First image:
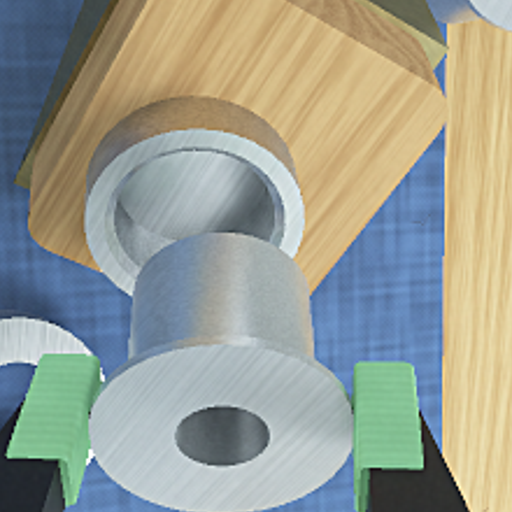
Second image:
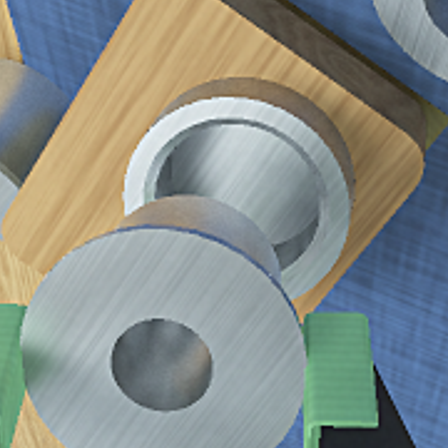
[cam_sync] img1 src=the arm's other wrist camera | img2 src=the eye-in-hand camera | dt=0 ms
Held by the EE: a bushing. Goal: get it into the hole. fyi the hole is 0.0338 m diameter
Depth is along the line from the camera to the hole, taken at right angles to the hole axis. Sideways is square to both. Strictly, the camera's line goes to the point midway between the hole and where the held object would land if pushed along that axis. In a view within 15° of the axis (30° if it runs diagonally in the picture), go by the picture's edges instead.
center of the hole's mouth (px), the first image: (195, 226)
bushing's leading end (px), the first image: (221, 300)
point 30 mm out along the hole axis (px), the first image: (204, 318)
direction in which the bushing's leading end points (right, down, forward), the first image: [-0.04, -0.75, 0.66]
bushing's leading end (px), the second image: (189, 283)
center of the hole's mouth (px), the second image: (235, 208)
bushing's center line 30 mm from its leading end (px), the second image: (164, 356)
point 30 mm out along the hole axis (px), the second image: (206, 275)
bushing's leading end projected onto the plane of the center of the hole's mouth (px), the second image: (218, 220)
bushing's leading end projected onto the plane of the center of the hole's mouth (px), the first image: (211, 214)
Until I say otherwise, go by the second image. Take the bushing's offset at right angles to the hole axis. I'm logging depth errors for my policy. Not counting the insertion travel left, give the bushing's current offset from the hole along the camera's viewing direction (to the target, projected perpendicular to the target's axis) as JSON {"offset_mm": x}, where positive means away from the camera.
{"offset_mm": 3.8}
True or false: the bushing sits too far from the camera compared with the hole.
True
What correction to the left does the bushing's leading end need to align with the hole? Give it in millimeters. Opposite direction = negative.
-2.2
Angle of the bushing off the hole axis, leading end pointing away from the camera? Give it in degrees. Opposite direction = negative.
6
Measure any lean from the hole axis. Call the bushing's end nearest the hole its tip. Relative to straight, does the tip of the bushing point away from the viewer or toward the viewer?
away
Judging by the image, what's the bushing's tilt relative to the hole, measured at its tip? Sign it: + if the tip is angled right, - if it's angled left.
-2°
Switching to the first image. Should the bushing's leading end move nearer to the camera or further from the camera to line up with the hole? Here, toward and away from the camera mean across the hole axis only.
further
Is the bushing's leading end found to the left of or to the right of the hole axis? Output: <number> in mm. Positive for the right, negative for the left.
3.5
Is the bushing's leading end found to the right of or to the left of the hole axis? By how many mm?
right, 3.5 mm
